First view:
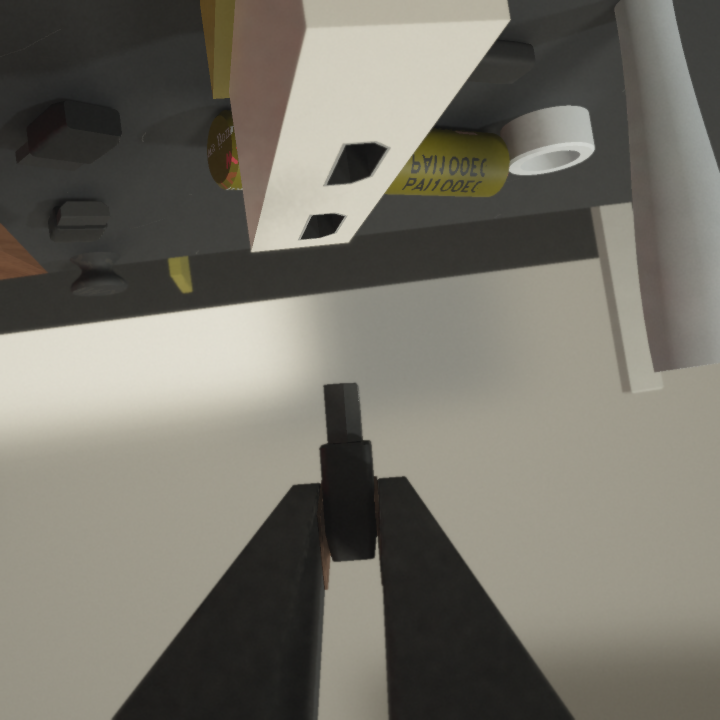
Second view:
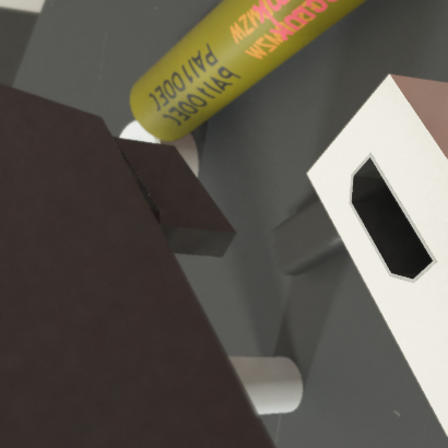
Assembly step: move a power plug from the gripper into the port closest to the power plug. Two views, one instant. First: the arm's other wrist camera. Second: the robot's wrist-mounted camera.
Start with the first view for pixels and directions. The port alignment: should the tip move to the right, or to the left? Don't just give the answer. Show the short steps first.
Tip at (342, 385), port at (322, 226)
Gap along the axis ≈ 38.0 mm
Pushed straight in, it lands at (319, 226)
Its miss has a component of 3.6 px to the left
Scale that way ≈ 4.22 px/mm
Offset = 3.6 / 4.22 = 0.9 mm
Answer: Right
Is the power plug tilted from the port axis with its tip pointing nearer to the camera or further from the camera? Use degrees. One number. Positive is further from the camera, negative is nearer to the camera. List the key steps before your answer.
If it were straight, the power plug would be seen about 88° from end-on
It's seen about 87° from end-on
Its tail end leans 88 - 87 = 1° nearer to the camera, so its tip points further from the camera
Answer: +1
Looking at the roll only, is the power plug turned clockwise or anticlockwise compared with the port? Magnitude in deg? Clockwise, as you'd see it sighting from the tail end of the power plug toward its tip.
Anticlockwise, 13°
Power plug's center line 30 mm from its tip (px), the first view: (352, 515)
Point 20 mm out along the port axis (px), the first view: (334, 309)
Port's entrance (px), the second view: (385, 221)
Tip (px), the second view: (194, 206)
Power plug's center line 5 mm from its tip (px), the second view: (166, 203)
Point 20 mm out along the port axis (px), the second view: (289, 216)
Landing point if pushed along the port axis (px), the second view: (387, 218)
